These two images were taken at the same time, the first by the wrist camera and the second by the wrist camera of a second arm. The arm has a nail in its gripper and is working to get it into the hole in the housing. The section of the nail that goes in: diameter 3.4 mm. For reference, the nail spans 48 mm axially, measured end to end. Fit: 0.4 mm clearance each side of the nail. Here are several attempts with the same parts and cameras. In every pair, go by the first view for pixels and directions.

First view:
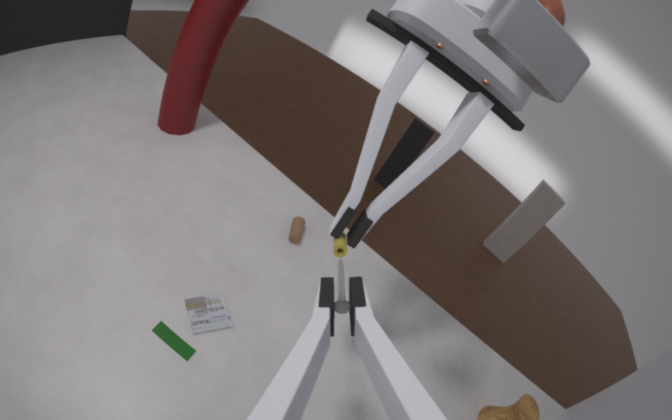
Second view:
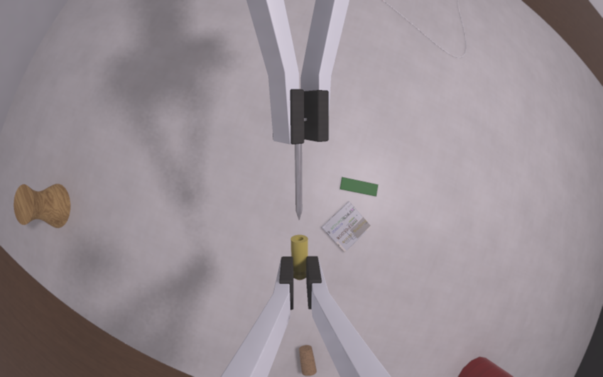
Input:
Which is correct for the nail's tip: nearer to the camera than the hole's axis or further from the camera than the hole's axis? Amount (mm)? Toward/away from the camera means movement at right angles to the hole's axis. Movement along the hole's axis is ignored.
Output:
0.0 mm
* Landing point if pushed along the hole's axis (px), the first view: x=340, y=251
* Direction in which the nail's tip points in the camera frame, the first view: [0.00, -0.29, 0.96]

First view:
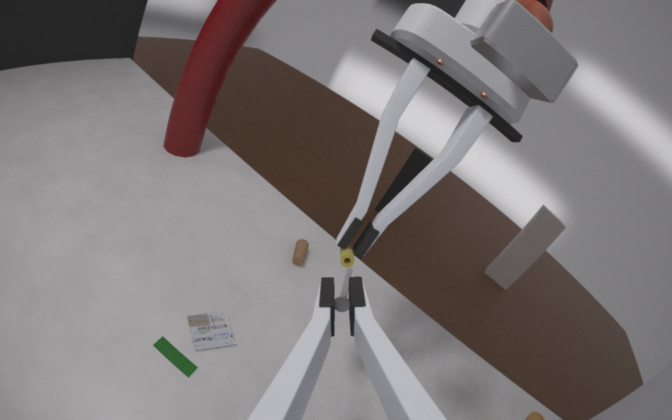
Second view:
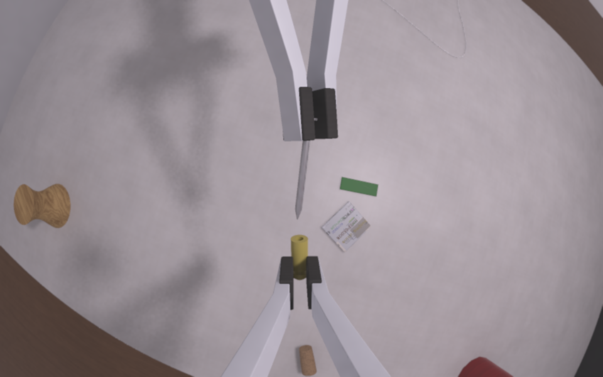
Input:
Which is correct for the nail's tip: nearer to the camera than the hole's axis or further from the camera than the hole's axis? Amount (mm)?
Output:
0.0 mm
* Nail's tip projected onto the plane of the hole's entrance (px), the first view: x=349, y=260
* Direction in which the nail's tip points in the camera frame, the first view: [0.13, -0.15, 0.98]

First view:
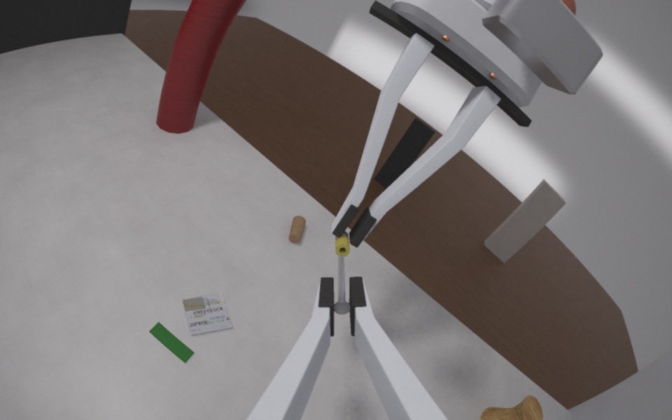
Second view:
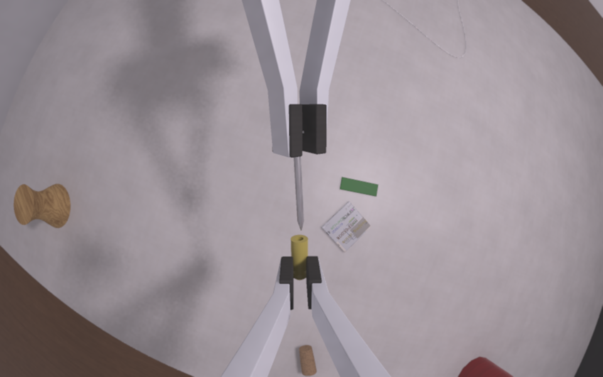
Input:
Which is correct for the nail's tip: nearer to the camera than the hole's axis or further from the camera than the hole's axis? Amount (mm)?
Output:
0.1 mm nearer
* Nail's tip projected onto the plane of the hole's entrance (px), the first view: x=340, y=250
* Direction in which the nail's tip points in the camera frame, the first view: [0.01, -0.37, 0.93]
